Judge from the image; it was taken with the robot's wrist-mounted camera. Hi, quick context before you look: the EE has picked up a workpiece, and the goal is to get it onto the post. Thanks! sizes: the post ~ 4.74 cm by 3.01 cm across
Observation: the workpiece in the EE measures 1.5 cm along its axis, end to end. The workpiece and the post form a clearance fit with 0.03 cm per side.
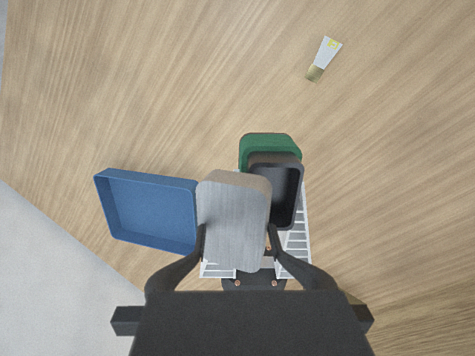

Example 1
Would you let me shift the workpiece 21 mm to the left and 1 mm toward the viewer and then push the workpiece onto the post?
No. That move goes the wrong way. Swing the workpiece's rear end 18° to the right and 6° away from the viewer, pivoting on its leading end. Move the workpiece 21 mm to the right and 1 mm toward the viewer. Then guide it straight on.
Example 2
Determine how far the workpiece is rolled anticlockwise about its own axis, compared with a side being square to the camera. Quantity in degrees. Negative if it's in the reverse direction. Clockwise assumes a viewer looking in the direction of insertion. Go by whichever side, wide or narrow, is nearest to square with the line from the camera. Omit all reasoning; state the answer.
20
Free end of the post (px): [272, 199]
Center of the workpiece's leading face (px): [237, 214]
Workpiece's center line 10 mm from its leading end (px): [232, 224]
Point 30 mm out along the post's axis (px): [284, 236]
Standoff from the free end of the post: 7 mm
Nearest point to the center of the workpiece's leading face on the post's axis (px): [275, 207]
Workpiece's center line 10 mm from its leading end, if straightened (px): [238, 225]
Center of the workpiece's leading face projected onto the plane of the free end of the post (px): [237, 206]
